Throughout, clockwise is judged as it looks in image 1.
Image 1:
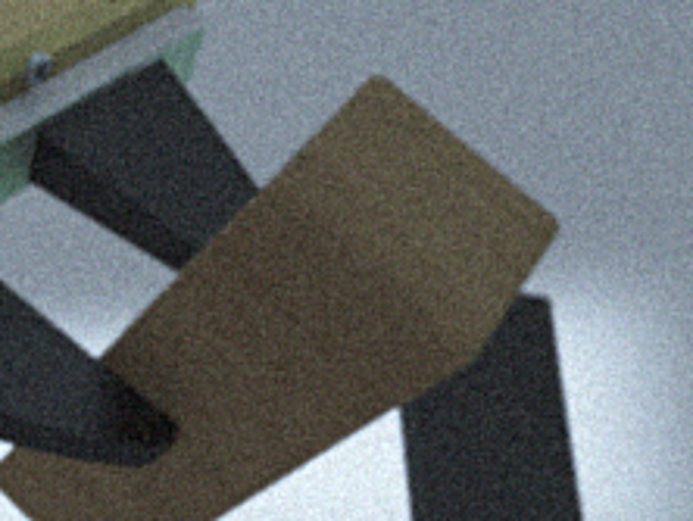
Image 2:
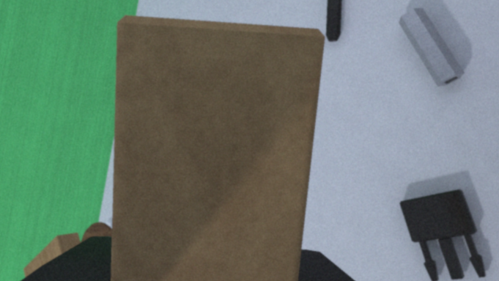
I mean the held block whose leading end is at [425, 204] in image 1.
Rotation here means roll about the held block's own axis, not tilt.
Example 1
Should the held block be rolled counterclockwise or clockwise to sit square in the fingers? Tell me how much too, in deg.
clockwise, 7.3°
